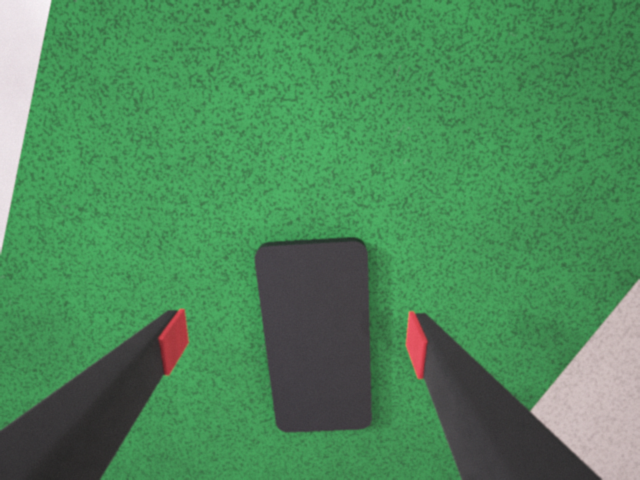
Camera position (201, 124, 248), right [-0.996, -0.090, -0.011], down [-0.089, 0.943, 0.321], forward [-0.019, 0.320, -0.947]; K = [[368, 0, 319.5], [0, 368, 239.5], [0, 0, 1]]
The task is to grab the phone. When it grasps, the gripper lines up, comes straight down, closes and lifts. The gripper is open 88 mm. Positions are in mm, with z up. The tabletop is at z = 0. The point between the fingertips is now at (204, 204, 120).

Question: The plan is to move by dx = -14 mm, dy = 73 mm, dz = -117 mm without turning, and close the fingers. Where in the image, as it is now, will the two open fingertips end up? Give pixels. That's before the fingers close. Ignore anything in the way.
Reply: (261, 326) and (376, 328)

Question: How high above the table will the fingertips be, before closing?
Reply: 3 mm

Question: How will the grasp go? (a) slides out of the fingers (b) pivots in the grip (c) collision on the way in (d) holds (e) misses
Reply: d
